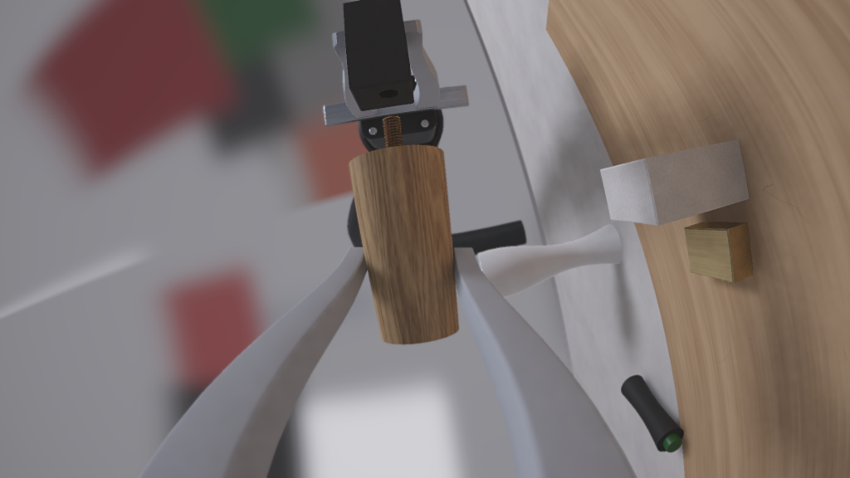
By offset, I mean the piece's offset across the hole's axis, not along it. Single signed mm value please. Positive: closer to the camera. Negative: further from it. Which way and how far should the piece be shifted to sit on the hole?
-1
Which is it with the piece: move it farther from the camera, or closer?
Move it farther from the camera, 1 mm.
